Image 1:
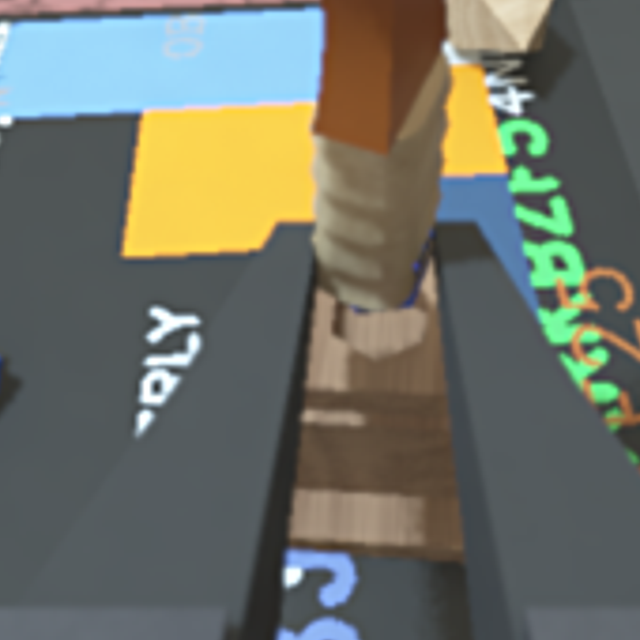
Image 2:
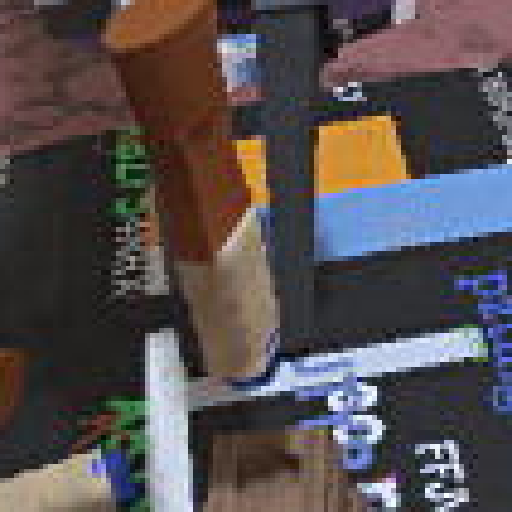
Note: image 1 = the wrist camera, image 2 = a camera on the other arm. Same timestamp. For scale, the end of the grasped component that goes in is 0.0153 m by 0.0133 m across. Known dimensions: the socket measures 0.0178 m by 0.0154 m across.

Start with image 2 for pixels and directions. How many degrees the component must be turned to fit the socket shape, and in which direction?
17° counterclockwise

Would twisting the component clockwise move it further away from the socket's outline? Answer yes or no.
Yes

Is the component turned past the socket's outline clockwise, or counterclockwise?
clockwise

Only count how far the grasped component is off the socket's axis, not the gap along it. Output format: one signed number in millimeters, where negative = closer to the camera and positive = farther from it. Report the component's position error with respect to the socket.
9

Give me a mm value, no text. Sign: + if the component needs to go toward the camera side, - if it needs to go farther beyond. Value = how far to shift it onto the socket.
9

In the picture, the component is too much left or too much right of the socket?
Too much right
